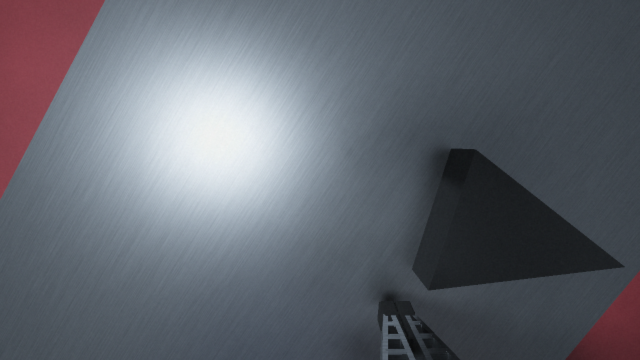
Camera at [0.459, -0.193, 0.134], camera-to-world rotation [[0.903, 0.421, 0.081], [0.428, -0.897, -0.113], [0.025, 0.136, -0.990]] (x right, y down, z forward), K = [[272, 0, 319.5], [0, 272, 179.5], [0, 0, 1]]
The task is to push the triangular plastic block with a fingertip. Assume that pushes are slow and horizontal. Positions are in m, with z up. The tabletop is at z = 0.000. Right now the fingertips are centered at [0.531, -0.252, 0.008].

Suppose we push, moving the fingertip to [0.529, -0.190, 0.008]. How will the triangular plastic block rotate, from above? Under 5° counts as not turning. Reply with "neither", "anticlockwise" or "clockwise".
clockwise

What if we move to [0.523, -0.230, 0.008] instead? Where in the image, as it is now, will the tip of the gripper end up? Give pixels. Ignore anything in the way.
[399, 267]

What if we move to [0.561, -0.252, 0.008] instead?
[445, 332]

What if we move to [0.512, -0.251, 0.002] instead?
[358, 287]
